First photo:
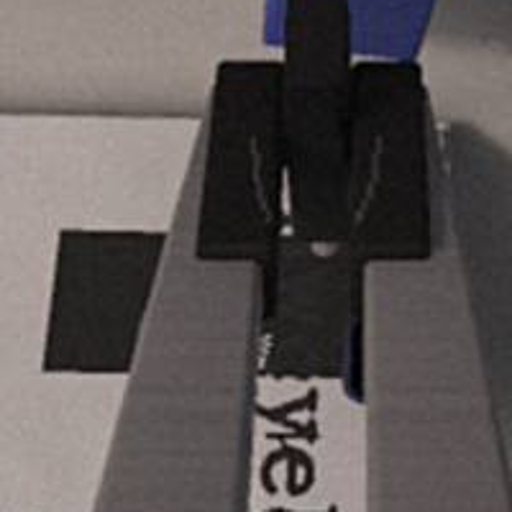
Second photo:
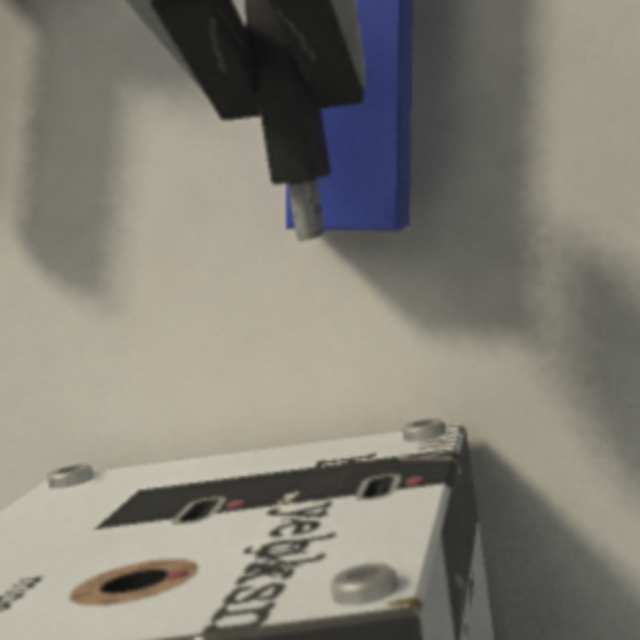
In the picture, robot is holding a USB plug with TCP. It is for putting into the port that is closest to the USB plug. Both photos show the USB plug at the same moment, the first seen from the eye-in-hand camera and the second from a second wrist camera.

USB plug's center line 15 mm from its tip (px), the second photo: (292, 114)
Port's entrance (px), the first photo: (365, 357)
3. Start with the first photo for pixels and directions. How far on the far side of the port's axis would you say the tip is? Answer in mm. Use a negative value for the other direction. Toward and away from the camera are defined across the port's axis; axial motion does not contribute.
0
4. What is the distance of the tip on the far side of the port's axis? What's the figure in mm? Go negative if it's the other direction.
0
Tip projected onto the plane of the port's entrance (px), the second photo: (346, 492)
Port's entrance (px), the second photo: (378, 487)
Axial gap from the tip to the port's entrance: 31 mm
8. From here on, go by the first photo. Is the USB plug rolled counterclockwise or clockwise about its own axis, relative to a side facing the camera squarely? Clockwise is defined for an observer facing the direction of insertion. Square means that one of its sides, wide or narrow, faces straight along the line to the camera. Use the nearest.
Clockwise
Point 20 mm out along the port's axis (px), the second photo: (356, 325)
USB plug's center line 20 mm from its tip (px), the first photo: (319, 106)
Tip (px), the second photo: (311, 237)
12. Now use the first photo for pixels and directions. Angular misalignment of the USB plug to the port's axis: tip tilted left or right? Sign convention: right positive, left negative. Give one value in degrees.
+1
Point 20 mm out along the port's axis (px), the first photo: (366, 270)
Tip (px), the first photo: (325, 217)
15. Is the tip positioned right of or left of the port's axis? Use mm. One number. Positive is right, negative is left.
-4
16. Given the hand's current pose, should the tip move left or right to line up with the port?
Right
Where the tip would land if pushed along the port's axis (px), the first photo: (328, 360)
